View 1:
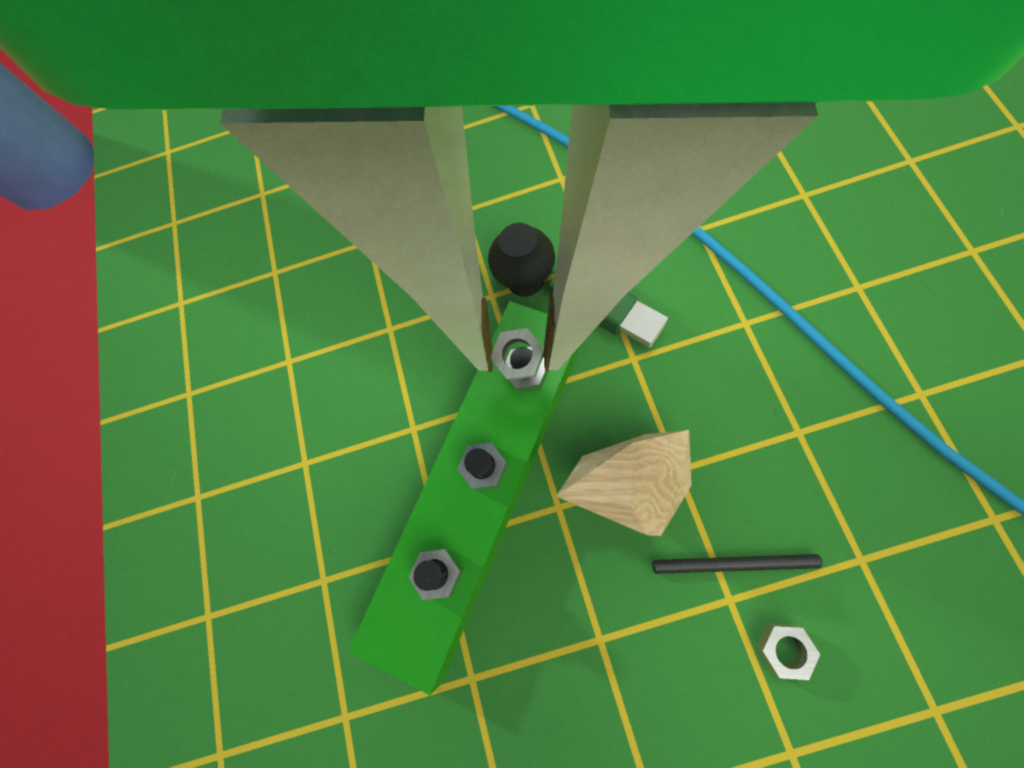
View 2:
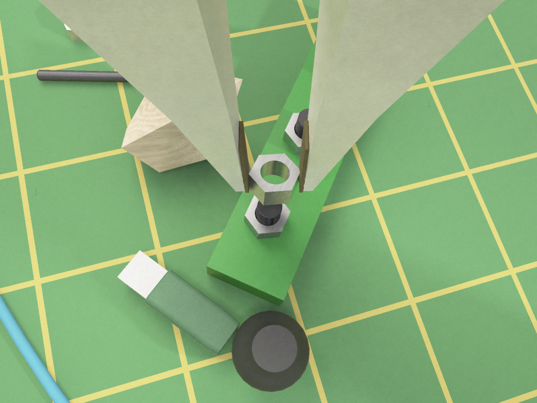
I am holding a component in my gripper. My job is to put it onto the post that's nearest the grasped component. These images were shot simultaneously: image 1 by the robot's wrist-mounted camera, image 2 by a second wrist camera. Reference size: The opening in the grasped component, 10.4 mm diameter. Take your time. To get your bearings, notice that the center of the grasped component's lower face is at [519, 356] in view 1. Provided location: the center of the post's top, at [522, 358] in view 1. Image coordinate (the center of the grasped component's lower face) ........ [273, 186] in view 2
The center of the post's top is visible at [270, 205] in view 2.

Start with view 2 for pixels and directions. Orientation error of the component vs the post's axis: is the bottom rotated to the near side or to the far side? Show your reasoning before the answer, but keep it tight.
If it were straight, the component would be seen about 22° from end-on
It's seen about 36° from end-on
Its upper end leans 36 - 22 = 14° to the far side, so its bottom points to the near side
=> Near side
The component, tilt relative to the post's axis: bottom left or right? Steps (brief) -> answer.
Bottom at [273, 186]
10 mm back along its center line: [275, 169]
If it were straight, that would be at [276, 175]
The difference has a component of 2.3 px left
At about 2.9 px/mm, that's 2.3 / 2.9 = 0.8 mm
Its upper end leans asin(0.8 / 10) = 5° that way, so its bottom points right
=> Right
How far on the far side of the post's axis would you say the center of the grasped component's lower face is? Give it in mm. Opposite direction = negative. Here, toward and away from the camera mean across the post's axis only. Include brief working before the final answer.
View 2: bottom at [273, 186], post at [270, 205]
View 1: bottom at [519, 356], post at [522, 358]
Let g be the gap along the axis, d the offset away from view 2's camera, and s the offset to the right in view 2
s ≈ -1.0 mm
In view 2 it looks 7.1 mm out along the axis: 0.34 g + 0.94 d + 0.01 s = 7.1
In view 1 it looks 1.0 mm out along the axis: 0.36 g - 0.81 d + 0.47 s = 1.0
Solving: g = 11.6 mm, d = 3.4 mm
=> 3.4
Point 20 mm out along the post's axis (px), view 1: [516, 338]
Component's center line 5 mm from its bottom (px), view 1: [517, 354]
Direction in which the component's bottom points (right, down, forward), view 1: [0.10, 0.06, 0.99]
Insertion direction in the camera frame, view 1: [0.12, 0.30, 0.95]
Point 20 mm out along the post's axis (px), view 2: [275, 187]
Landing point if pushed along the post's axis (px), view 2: [269, 197]
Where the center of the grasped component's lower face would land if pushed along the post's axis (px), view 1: [522, 367]
